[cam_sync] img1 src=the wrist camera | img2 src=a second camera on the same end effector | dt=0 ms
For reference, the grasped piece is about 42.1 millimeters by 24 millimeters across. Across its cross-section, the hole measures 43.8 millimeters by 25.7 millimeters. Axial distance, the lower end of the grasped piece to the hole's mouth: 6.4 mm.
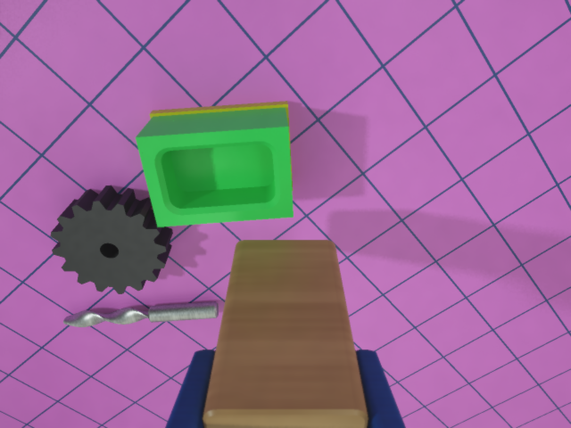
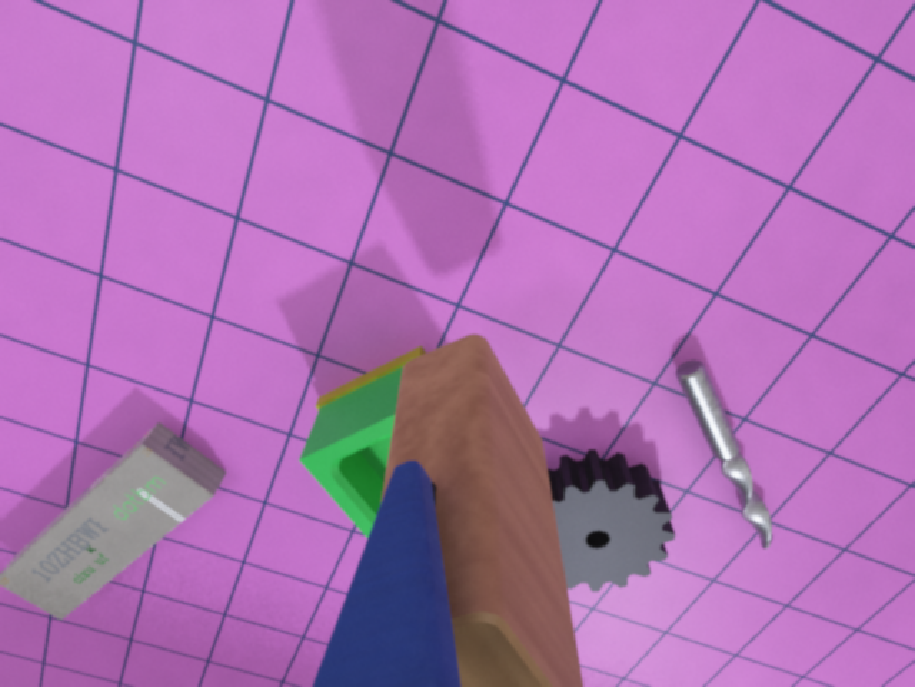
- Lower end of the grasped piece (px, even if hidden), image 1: (285, 262)
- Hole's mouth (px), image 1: (219, 179)
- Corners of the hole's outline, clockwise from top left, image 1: (157, 153), (271, 145), (276, 204), (170, 211)
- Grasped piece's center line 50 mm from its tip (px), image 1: (285, 353)
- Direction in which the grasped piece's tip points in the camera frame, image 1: [0.00, -0.49, 0.87]
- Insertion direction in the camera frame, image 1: [-0.04, -0.49, 0.87]
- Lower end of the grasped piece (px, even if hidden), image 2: (474, 406)
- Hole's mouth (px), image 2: (405, 500)
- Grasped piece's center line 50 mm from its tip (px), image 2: (478, 558)
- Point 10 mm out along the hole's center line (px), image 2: (402, 524)
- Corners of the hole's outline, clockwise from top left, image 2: (330, 467), (402, 433), (476, 531), (408, 558)
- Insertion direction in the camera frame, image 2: [0.03, -0.48, 0.88]
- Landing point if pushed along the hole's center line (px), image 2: (475, 393)
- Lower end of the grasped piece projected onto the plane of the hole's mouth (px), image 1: (284, 253)
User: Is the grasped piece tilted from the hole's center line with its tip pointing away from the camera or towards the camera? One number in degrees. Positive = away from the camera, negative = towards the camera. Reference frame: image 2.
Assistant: -2
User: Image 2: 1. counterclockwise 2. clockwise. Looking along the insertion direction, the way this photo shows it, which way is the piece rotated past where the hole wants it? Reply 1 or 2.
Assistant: 2
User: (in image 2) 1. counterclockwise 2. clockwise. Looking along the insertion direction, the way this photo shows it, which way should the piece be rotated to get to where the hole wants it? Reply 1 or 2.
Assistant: 1
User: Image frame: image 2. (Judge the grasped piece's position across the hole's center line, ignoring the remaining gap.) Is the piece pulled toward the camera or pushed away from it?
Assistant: pulled
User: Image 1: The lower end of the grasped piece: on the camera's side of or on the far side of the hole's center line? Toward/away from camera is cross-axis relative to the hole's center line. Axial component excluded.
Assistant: Far side
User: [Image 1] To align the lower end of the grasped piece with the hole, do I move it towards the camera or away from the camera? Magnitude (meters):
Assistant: Towards, 0.0343 m
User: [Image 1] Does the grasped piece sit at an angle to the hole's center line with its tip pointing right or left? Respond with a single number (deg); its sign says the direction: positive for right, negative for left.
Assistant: 2
